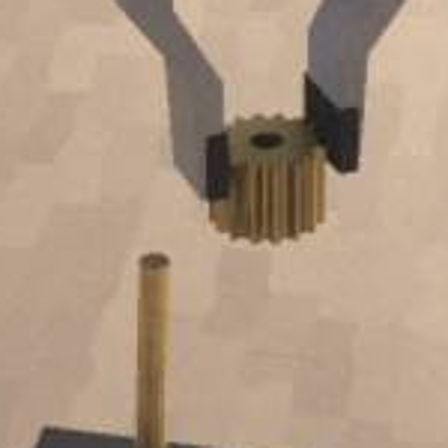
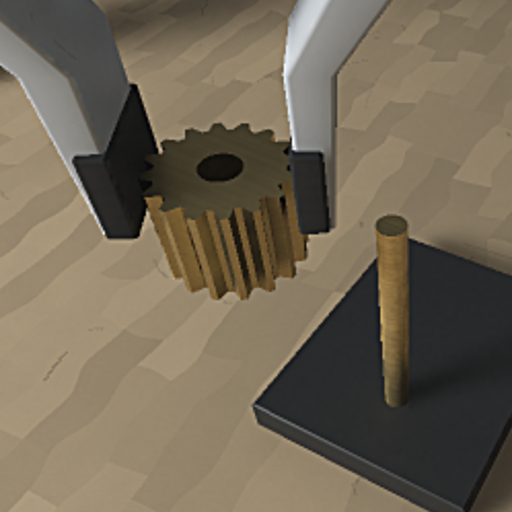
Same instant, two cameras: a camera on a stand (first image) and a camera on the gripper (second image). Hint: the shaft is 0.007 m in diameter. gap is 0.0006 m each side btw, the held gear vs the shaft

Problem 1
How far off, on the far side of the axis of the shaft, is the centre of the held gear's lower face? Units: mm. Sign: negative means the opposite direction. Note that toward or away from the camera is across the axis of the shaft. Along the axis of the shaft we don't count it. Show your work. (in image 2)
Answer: Image 2: bottom at (239, 248), shaft at (391, 225)
Image 1: bottom at (267, 215), shaft at (154, 260)
Let g be the gap along the axis, d the offset away from image 2's camera, and s the offset to the right in image 2
s ≈ -31.3 mm
In image 2 it looks -3.7 mm out along the axis: 0.76 g + 0.65 d + 0.1 s = -3.7
In image 1 it looks 10.7 mm out along the axis: 0.85 g - 0.47 d - 0.25 s = 10.7
Solving: g = 1.8 mm, d = -2.9 mm
=> -2.9

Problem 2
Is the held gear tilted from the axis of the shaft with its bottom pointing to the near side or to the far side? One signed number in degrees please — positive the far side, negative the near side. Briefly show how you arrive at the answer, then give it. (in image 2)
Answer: Bottom at (239, 248)
20 mm back along its center line: (220, 167)
If it were straight, that would be at (217, 165)
The difference has a component of 2.6 px to the near side
At about 3.32 px/mm, that's 2.6 / 3.32 = 0.8 mm
Its top leans asin(0.8 / 20) = 2° that way, so its bottom points to the far side
=> +2
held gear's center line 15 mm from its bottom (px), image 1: (266, 159)
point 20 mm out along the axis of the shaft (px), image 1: (155, 185)
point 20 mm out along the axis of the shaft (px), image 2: (389, 145)
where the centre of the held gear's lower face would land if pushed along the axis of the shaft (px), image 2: (241, 255)
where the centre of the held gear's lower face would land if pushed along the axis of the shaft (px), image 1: (267, 222)
